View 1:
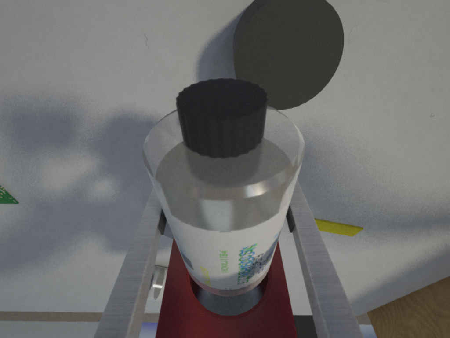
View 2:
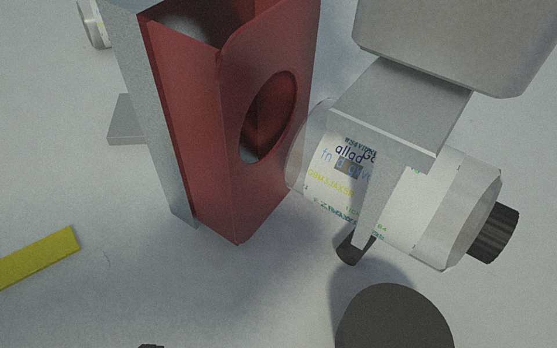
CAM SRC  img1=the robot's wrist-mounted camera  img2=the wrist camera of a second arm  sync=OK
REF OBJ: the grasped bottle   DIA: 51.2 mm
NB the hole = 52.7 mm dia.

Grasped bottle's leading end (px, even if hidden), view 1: (227, 248)
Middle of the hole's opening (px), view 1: (228, 267)
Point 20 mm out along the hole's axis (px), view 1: (227, 254)
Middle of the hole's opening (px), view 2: (271, 120)
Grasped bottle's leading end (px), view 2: (309, 142)
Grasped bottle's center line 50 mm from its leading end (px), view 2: (402, 188)
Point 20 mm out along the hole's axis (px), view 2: (304, 136)
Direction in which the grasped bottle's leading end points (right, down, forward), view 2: [-0.82, -0.46, 0.34]
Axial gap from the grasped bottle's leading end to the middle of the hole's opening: 24 mm
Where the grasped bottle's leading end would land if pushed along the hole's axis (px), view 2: (271, 123)
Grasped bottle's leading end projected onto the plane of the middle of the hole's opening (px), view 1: (228, 264)

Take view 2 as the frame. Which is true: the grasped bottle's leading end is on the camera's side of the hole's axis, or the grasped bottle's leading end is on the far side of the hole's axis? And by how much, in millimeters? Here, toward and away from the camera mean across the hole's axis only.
Far side, 2 mm

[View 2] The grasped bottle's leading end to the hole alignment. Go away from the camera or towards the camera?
Towards
